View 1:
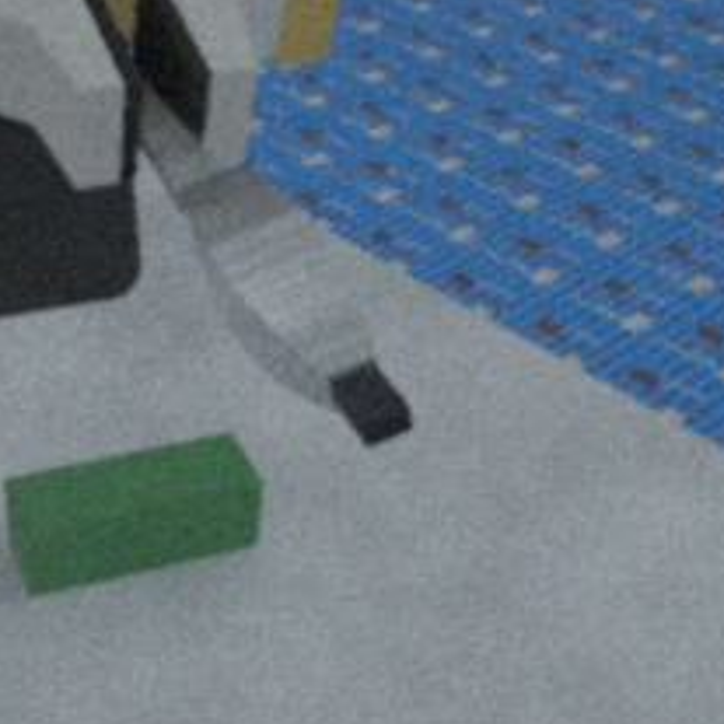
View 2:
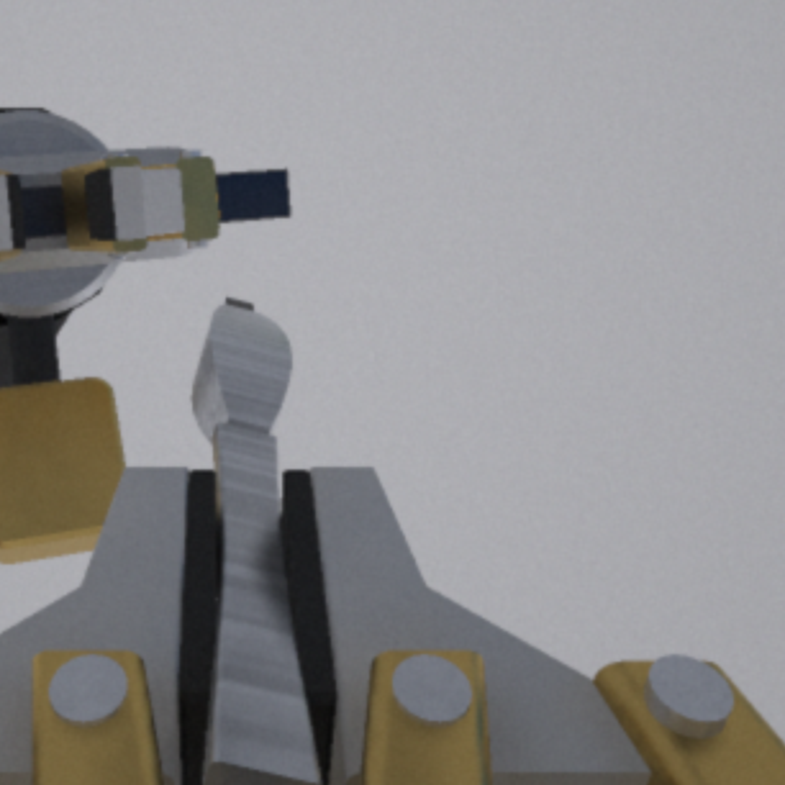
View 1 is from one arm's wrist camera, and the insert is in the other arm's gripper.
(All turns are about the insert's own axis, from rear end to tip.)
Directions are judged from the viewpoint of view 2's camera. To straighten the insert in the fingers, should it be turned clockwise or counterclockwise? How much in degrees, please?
Counterclockwise, 16 degrees
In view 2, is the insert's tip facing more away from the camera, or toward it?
Away
